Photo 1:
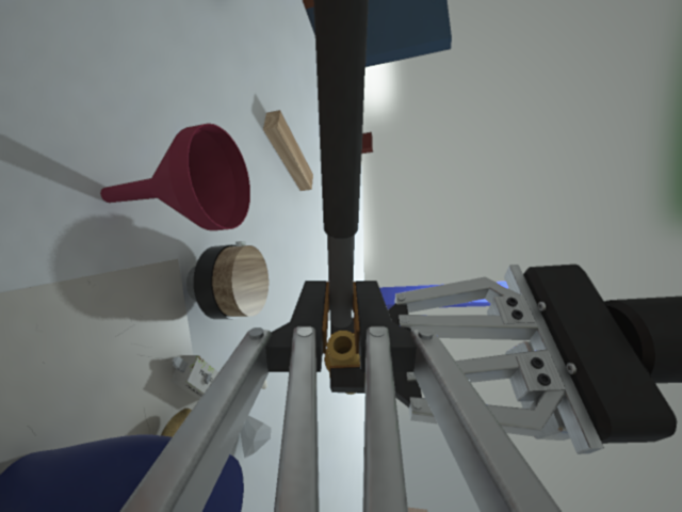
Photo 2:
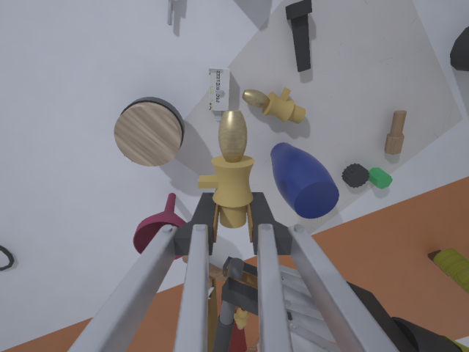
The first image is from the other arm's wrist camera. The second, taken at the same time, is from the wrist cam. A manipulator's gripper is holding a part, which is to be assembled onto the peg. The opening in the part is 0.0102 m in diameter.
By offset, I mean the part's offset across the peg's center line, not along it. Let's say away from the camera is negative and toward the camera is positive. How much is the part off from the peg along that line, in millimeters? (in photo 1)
-7 mm
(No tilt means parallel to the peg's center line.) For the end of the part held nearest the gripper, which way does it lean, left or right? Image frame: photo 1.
right
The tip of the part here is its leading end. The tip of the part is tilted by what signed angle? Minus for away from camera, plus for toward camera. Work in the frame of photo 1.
+9°
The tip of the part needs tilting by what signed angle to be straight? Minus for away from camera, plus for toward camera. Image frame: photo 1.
-9°
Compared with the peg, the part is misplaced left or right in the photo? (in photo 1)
Right
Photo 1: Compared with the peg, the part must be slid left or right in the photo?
Left
